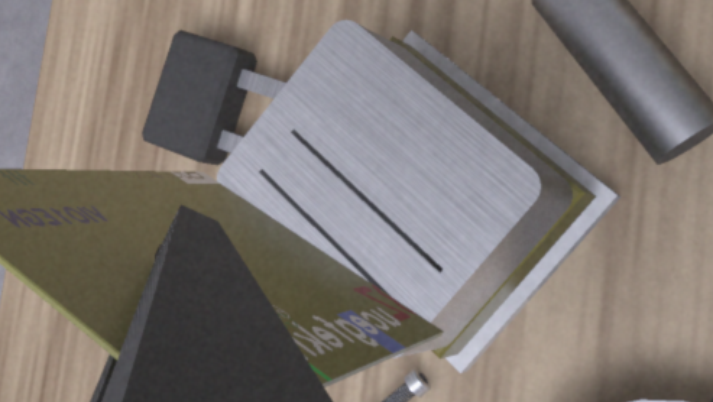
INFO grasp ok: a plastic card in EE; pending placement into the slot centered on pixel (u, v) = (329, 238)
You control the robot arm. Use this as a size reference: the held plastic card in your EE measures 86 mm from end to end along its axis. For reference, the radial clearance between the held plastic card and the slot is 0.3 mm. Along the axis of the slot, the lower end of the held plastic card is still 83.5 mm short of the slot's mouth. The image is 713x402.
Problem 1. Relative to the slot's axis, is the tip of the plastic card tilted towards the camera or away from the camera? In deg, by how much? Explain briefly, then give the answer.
If it were straight, the plastic card would be seen about 23° from end-on
It's seen about 22° from end-on
Its back end leans 23 - 22 = 1° towards the camera, so its tip points away from the camera
So: Away, 1 degree

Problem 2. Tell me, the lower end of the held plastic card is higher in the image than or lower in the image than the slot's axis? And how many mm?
Lower, 2.2 mm

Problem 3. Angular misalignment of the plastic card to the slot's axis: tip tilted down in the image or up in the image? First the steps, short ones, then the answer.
Tip at (314, 248)
50 mm back along its center line: (183, 266)
If it were straight, that would be at (178, 243)
The difference has a component of 22.6 px down in the image
At about 7.07 px/mm, that's 22.6 / 7.07 = 3.2 mm
Its back end leans asin(3.2 / 50) = 4° that way, so its tip points up in the image
So: Up

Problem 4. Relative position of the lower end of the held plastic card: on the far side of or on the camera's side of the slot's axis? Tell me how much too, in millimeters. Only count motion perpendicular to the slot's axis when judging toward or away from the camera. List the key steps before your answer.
Tip at (314, 248), slot at (329, 238)
Gap along the axis ≈ 83.5 mm
Pushed straight in, it lands at (447, 252)
Its miss has a component of 117.8 px towards the camera
Scale that way ≈ 3.75 px/mm
Offset = 117.8 / 3.75 = 31.4 mm
So: Camera's side, 31.4 mm

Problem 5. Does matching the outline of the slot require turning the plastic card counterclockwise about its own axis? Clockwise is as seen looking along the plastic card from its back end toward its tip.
No
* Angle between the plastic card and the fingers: 34 degrees
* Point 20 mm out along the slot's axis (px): (298, 236)
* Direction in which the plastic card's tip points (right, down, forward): [0.49, 0.13, 0.86]
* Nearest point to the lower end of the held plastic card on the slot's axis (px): (168, 230)
